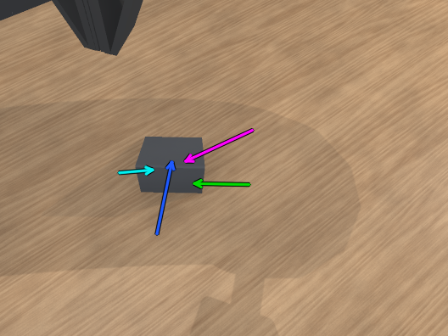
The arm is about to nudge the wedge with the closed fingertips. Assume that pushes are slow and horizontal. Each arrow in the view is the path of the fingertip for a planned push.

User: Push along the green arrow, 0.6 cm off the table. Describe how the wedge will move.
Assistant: It slides, and turns clockwise by about 25° (seen from above).
